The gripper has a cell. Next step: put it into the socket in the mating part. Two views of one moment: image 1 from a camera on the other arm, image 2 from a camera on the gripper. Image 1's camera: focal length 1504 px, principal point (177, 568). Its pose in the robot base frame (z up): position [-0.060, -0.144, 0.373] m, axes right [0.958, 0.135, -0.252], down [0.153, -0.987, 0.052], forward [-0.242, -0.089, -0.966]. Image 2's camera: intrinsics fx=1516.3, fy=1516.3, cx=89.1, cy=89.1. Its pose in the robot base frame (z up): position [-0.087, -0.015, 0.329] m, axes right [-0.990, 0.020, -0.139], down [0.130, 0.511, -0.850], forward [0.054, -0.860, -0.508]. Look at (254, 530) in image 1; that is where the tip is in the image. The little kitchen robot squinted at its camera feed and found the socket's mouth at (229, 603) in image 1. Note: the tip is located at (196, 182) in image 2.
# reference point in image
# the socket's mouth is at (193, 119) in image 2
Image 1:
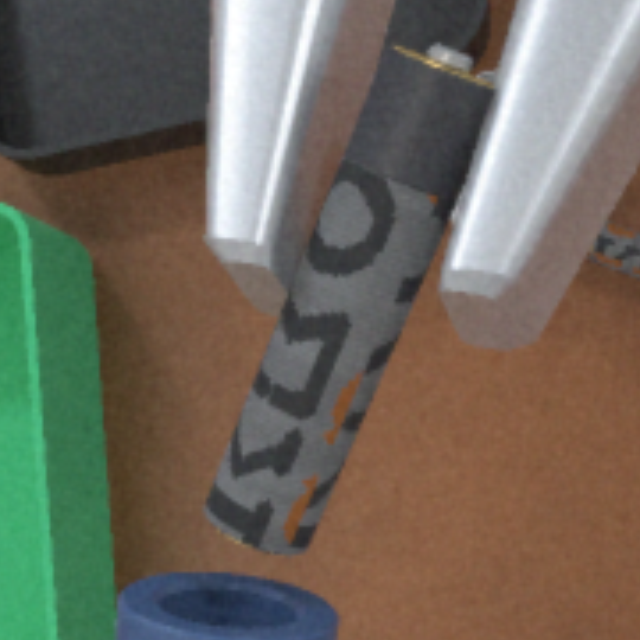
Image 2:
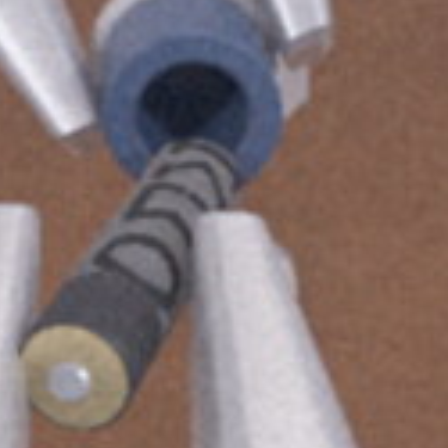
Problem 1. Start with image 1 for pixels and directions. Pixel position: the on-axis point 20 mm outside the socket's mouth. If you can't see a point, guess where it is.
(249, 386)
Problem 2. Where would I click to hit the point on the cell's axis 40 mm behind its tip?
(427, 113)
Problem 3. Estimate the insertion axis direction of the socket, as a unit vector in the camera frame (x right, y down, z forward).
[-0.08, 0.96, 0.28]
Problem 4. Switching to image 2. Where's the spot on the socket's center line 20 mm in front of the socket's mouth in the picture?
(204, 189)
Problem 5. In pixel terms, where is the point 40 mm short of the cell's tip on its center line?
(87, 354)
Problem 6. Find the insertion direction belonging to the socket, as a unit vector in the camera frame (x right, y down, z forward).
[0.01, -0.33, 0.94]
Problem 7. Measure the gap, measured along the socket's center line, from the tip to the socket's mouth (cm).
0.58 cm
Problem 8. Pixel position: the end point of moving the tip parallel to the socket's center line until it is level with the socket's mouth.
(193, 162)
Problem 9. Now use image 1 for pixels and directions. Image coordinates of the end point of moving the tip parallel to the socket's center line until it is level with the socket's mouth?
(248, 589)
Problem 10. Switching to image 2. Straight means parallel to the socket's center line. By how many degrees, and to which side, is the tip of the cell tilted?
17° to the right
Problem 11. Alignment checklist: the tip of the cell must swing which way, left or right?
left
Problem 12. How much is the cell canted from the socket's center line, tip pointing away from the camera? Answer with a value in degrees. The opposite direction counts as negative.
3
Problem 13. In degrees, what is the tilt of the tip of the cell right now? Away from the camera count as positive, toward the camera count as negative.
+3°
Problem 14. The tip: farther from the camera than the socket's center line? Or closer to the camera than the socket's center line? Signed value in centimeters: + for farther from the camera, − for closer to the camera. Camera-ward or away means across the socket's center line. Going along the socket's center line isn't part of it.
0.52
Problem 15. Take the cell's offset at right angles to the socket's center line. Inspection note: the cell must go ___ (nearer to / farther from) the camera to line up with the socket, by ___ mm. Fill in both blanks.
Nearer to, 5.2 mm
